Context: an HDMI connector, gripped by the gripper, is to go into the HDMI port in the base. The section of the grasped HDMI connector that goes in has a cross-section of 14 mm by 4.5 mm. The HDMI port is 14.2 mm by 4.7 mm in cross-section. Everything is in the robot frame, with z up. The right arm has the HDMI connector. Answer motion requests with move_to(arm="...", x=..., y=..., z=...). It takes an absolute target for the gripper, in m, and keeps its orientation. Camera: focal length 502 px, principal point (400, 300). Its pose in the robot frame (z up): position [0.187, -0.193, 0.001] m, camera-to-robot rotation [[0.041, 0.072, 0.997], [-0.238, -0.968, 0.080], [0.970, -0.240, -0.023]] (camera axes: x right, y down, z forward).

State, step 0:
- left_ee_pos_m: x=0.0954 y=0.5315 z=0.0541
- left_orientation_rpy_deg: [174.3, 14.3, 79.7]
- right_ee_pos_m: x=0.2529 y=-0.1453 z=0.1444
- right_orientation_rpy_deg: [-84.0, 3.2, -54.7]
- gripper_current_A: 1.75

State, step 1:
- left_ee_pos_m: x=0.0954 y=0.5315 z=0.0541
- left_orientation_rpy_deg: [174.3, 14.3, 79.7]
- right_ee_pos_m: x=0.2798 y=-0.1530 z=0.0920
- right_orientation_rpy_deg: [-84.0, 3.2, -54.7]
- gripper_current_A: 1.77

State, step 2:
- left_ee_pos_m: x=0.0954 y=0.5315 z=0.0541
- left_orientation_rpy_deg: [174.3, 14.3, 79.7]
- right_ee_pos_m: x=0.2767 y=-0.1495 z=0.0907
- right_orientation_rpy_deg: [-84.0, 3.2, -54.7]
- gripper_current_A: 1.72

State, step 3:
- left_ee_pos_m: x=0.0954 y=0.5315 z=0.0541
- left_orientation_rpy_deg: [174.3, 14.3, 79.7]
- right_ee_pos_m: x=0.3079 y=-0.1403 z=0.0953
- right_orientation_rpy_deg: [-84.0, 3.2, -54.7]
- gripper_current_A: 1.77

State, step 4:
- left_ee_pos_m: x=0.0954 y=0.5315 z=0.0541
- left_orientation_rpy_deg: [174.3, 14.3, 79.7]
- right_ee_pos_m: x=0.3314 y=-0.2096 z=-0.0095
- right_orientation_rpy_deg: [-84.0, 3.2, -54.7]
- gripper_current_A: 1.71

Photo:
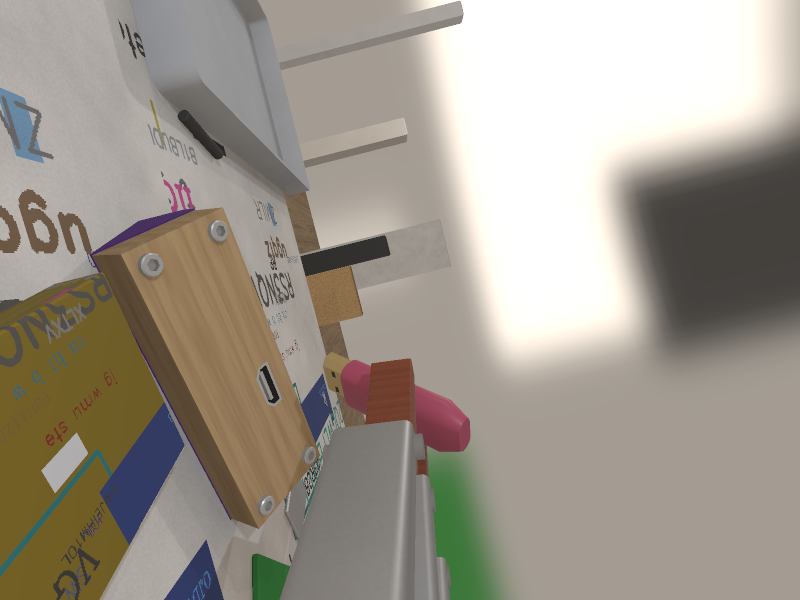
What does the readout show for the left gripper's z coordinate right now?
0.0541 m
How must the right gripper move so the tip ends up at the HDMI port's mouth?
move_to(arm="right", x=0.3439, y=-0.2092, z=-0.0333)
